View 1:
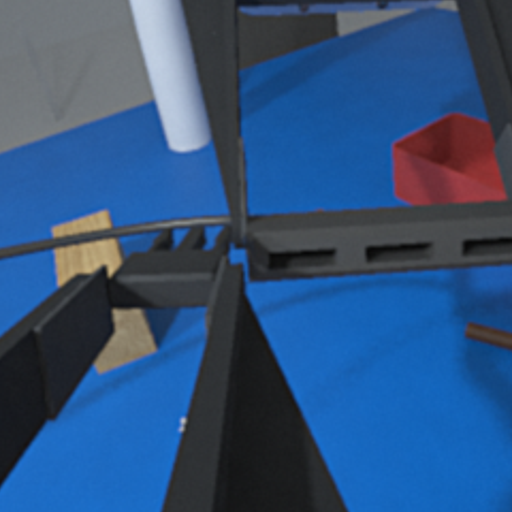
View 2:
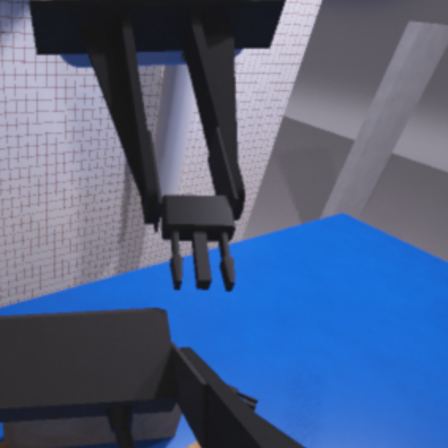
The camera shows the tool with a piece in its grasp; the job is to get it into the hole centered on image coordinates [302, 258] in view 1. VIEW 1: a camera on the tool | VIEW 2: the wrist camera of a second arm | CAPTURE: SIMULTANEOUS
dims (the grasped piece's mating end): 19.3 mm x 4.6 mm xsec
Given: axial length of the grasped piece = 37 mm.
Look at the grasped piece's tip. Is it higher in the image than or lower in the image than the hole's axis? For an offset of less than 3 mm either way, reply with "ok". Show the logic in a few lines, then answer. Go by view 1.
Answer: Tip at (199, 234), hole at (302, 258)
Gap along the axis ≈ 3.9 mm
Pushed straight in, it lands at (200, 231)
Its miss has a component of 29.4 px up in the image
Scale that way ≈ 3.53 px/mm
Offset = 29.4 / 3.53 = 8.3 mm
Answer: Higher
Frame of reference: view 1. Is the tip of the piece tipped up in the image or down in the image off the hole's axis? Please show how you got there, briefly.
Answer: Tip at (199, 234)
30 mm back along its center line: (170, 280)
If it were straight, that would be at (182, 265)
The difference has a component of 14.9 px down in the image
At about 4.52 px/mm, that's 14.9 / 4.52 = 3.3 mm
Its back end leans asin(3.3 / 30) = 6° that way, so its tip points up in the image
Answer: Up
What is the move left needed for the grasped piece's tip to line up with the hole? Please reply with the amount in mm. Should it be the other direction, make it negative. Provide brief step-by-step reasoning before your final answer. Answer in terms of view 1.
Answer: Tip at (199, 234), hole at (302, 258)
Gap along the axis ≈ 3.9 mm
Pushed straight in, it lands at (200, 231)
Its miss has a component of 101.1 px left
Scale that way ≈ 3.66 px/mm
Offset = 101.1 / 3.66 = 27.6 mm
Answer: -27.6
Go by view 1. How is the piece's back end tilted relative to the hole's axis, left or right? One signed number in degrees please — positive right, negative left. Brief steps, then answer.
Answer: Tip at (199, 234)
30 mm back along its center line: (170, 280)
If it were straight, that would be at (182, 265)
The difference has a component of 13.0 px left
At about 4.76 px/mm, that's 13.0 / 4.76 = 2.7 mm
Its back end leans asin(2.7 / 30) = 5° that way, so its tip points right
Answer: -5
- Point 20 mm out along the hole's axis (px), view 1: (307, 280)
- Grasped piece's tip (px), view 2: (204, 286)
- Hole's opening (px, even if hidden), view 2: (112, 317)
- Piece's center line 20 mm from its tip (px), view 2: (198, 237)
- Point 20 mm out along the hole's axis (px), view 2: (108, 264)
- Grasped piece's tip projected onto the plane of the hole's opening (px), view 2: (206, 297)
